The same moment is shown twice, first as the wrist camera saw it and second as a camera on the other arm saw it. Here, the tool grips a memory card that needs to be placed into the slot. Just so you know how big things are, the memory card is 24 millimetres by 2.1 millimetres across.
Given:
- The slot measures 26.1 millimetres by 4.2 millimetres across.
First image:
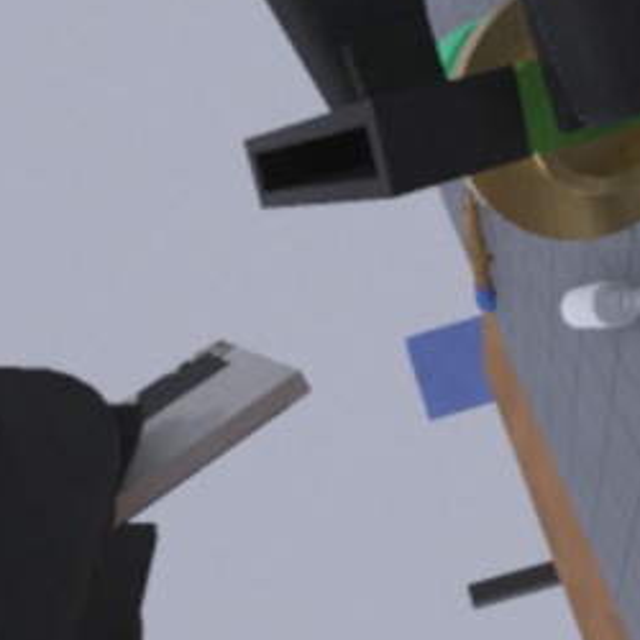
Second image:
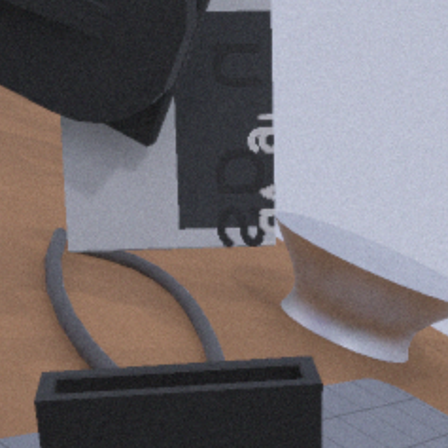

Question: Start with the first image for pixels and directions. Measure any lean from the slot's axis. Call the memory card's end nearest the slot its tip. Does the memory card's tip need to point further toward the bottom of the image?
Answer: Yes
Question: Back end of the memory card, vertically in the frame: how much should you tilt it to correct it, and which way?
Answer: 15°, up
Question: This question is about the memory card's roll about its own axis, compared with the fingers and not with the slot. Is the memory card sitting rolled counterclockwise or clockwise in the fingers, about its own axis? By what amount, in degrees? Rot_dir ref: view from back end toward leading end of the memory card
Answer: counterclockwise, 23°
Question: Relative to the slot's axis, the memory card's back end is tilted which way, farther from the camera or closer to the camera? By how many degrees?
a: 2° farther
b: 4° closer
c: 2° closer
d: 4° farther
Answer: d
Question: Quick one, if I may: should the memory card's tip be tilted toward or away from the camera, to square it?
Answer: Away
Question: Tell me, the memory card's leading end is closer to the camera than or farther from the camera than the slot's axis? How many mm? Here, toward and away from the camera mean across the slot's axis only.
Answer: farther, 2.6 mm
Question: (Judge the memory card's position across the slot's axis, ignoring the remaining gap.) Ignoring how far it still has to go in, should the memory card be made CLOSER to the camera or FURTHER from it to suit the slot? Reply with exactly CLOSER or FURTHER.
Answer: CLOSER
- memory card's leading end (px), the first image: [259, 360]
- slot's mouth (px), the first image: [305, 164]
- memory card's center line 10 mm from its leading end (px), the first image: [169, 422]
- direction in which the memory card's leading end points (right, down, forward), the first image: [0.79, -0.55, 0.28]
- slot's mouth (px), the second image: [178, 377]
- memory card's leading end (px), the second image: [172, 249]
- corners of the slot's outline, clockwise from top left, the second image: [56, 377], [297, 362], [303, 377], [53, 393]
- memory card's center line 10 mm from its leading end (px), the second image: [169, 160]
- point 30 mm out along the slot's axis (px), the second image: [159, 77]
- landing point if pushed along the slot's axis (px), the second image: [177, 324]
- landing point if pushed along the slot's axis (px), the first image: [346, 329]
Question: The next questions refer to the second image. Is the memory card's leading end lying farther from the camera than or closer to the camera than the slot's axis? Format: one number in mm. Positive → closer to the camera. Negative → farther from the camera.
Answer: -16.2
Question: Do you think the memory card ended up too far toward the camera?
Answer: No
